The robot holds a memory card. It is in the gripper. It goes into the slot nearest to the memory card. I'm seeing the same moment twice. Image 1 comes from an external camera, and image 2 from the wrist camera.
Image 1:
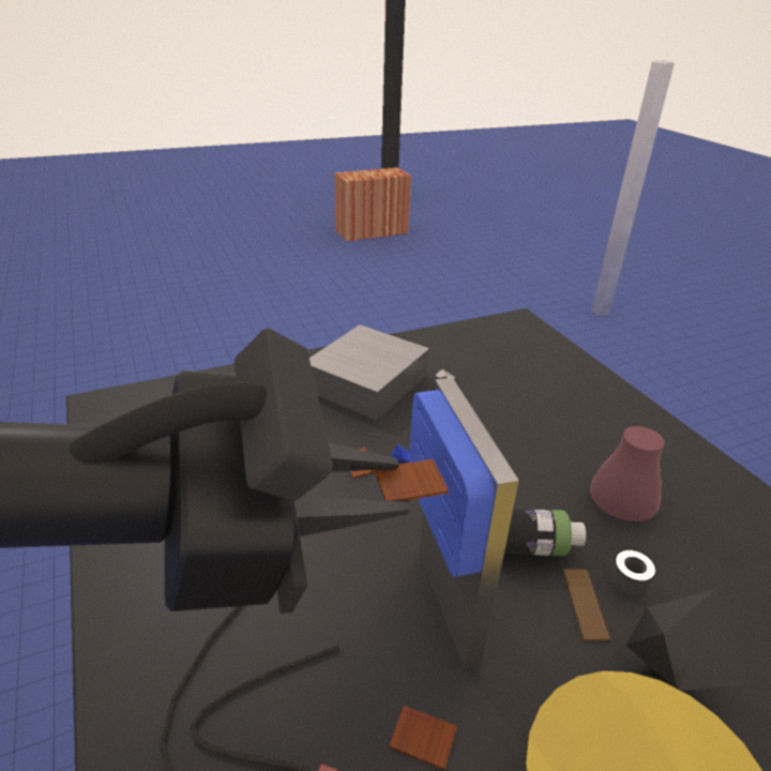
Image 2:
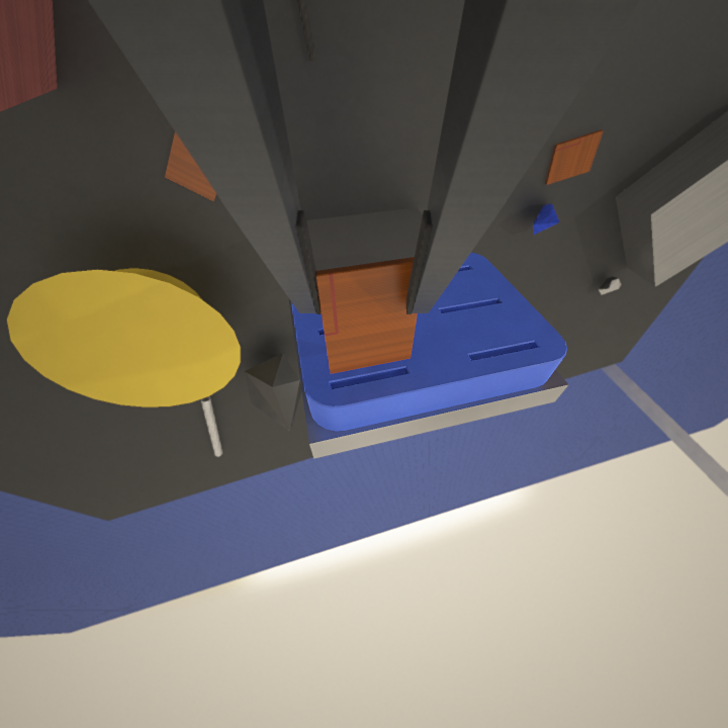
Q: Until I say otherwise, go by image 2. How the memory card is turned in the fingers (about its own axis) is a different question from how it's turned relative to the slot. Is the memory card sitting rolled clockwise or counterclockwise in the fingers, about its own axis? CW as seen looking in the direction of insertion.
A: counterclockwise
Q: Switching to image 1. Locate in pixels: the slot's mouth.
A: [452, 474]
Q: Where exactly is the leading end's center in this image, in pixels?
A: [440, 475]
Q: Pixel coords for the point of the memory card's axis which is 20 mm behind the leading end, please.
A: [403, 482]
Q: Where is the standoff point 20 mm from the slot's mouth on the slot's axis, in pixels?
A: [415, 480]
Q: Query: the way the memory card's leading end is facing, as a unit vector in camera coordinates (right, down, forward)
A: [0.97, -0.13, 0.23]
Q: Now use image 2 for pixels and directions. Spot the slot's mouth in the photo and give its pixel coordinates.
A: [369, 377]
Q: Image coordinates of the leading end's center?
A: [370, 363]
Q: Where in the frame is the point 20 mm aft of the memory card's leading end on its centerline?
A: [370, 309]
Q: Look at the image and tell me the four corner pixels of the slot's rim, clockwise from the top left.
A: [330, 382], [406, 366], [408, 372], [331, 388]
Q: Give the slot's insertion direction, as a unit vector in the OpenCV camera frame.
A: [0.01, 0.65, 0.76]
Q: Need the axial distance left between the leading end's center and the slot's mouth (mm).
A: 6.4
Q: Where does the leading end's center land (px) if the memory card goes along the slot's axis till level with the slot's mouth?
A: [370, 377]
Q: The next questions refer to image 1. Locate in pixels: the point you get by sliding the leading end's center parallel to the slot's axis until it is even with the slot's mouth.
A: [452, 473]
